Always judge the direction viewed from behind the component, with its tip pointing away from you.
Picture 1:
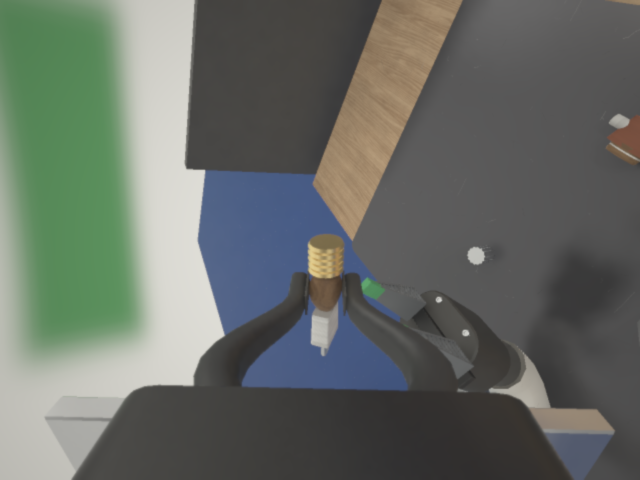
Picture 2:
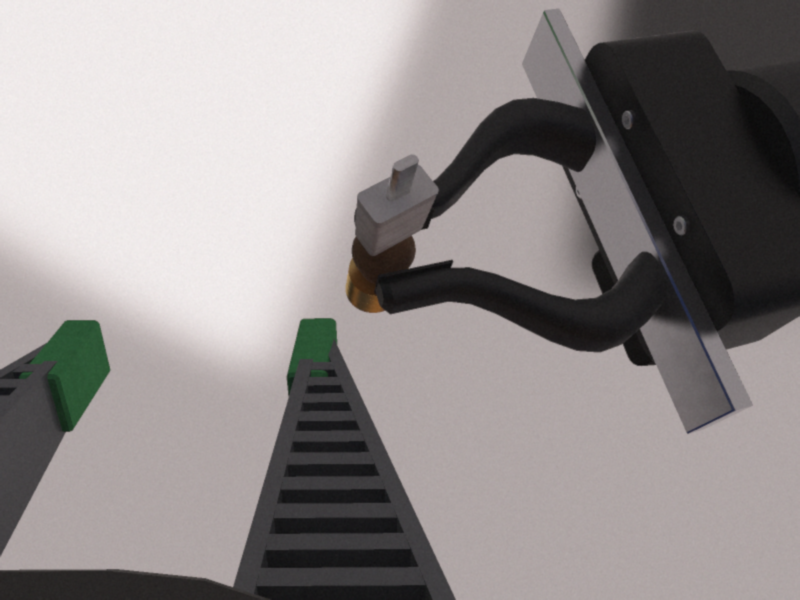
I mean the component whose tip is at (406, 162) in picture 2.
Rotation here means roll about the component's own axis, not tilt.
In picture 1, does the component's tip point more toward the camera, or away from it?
Away
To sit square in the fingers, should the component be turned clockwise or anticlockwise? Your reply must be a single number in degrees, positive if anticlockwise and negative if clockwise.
18
